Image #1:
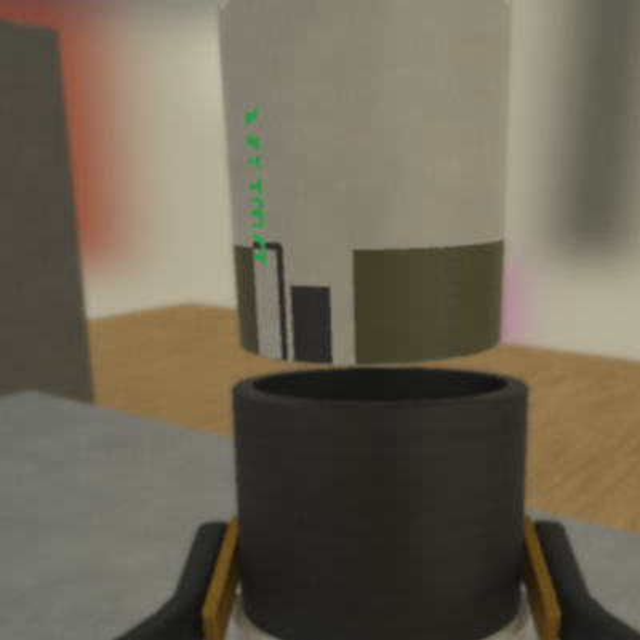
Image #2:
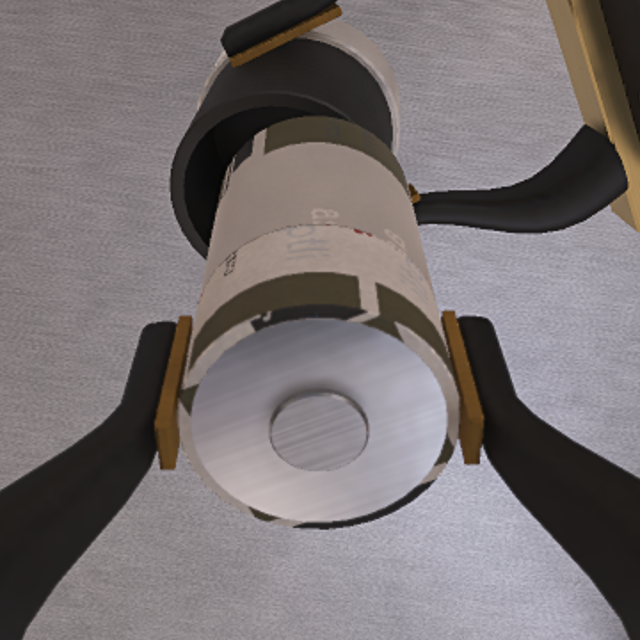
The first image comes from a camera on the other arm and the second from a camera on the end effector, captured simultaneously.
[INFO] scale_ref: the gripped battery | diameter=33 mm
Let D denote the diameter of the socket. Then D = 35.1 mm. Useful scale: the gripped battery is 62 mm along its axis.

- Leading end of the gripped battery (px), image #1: [370, 340]
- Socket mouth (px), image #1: [380, 381]
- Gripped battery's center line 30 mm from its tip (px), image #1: [366, 82]
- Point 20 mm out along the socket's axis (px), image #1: [379, 231]
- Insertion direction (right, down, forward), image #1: [0.01, 0.97, 0.22]
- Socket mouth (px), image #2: [278, 197]
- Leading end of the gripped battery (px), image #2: [314, 205]
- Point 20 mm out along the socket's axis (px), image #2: [263, 252]
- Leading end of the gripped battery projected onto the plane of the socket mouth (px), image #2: [317, 190]
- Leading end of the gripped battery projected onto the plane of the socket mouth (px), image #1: [370, 389]

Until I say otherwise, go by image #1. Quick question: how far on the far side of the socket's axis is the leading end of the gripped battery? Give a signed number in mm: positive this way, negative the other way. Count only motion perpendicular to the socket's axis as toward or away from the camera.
-7.3

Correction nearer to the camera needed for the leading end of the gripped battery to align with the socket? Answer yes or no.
No

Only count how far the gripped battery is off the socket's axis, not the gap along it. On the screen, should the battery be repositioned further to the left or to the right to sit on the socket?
It should be repositioned further to the right.

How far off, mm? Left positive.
1.2 mm

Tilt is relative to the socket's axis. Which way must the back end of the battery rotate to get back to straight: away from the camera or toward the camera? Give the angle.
Away from the camera, 6°

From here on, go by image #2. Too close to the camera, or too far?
Too close.

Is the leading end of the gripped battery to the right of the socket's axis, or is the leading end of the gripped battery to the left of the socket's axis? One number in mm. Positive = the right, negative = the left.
6.6
